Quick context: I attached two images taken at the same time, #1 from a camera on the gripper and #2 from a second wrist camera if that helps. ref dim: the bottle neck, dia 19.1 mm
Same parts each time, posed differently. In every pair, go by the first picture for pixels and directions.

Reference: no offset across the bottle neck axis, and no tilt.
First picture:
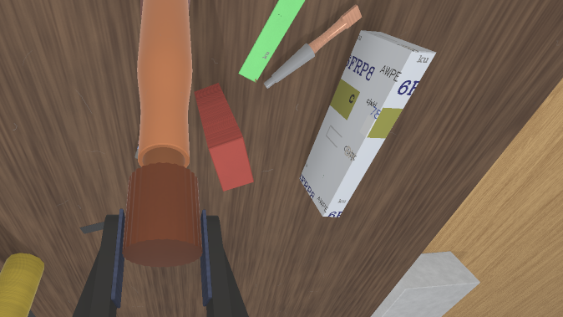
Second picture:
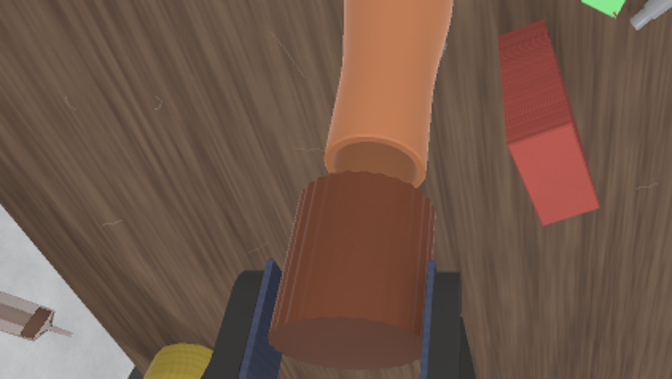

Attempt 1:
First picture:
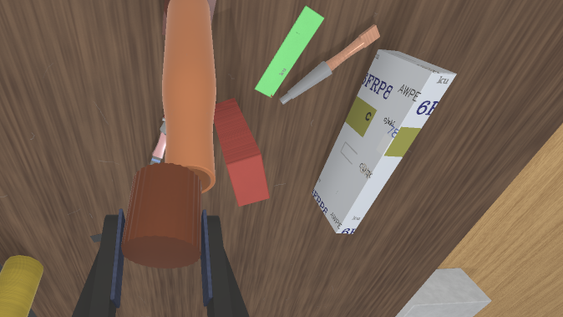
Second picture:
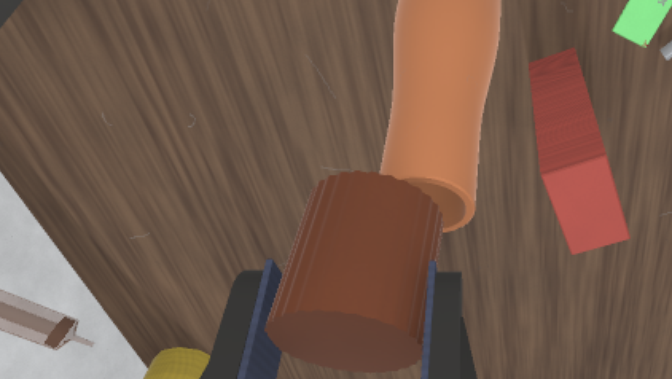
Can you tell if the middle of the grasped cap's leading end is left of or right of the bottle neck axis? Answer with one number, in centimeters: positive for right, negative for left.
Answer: -0.80
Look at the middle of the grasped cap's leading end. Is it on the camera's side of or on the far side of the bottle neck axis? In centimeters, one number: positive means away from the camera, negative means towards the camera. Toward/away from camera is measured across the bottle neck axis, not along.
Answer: -0.29
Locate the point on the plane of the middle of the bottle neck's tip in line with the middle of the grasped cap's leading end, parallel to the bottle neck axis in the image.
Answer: (167, 176)
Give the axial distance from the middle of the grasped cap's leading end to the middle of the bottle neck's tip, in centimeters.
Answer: 0.39

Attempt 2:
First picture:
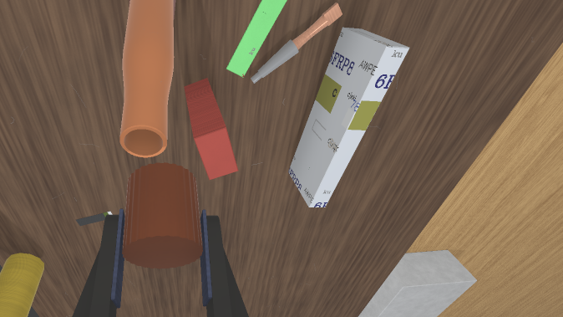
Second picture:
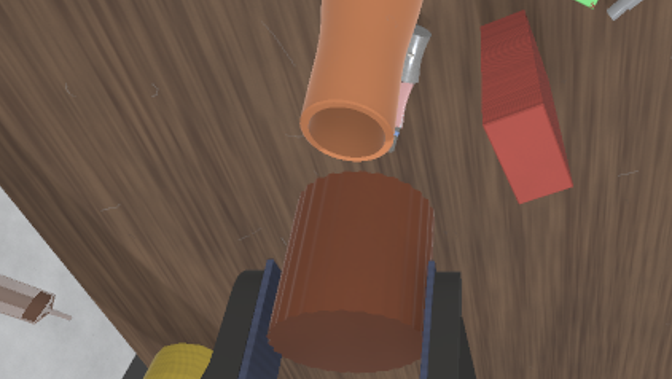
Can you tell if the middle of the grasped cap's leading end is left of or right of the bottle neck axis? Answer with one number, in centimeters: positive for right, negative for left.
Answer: 0.76
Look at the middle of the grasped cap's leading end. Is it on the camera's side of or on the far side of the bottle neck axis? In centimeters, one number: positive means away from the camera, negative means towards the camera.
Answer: -0.49
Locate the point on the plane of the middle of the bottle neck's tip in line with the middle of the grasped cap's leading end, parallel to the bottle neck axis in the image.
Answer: (163, 135)
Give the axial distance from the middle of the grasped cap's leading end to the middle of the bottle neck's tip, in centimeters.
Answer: 2.34

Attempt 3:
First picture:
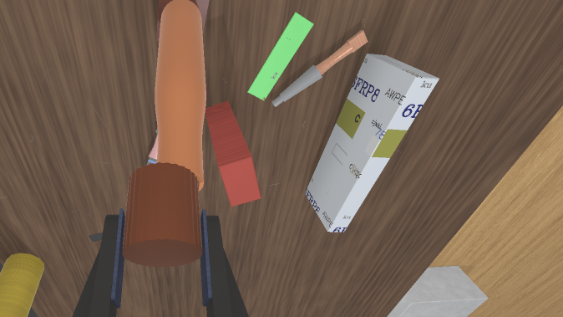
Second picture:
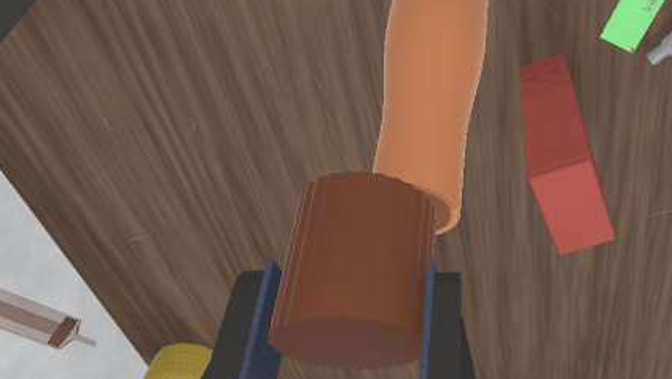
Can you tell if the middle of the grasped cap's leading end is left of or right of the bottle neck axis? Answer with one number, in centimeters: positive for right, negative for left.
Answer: -0.59
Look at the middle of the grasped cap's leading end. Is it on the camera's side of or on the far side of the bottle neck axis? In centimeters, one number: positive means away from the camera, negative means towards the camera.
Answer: -1.05
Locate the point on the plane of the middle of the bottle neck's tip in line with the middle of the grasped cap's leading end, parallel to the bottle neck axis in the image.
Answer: (164, 167)
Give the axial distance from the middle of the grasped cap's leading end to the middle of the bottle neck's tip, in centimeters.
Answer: 0.74

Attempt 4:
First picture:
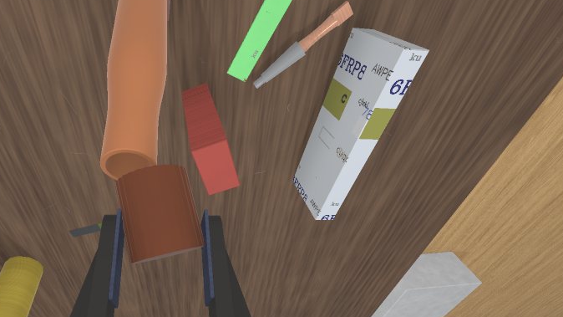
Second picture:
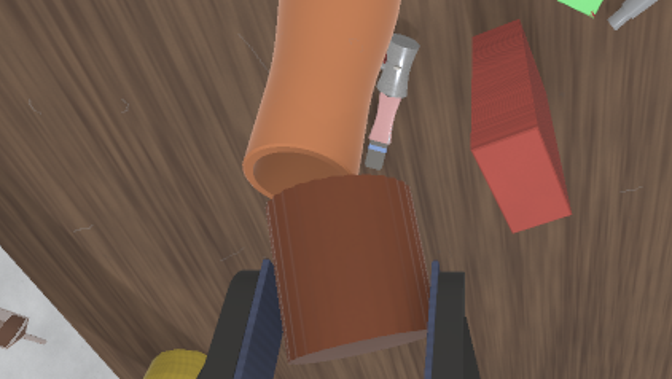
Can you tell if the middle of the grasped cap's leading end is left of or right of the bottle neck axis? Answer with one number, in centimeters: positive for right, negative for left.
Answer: 0.78
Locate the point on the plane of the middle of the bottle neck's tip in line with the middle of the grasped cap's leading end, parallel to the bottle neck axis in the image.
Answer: (151, 167)
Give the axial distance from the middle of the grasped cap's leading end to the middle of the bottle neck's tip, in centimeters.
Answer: 0.46
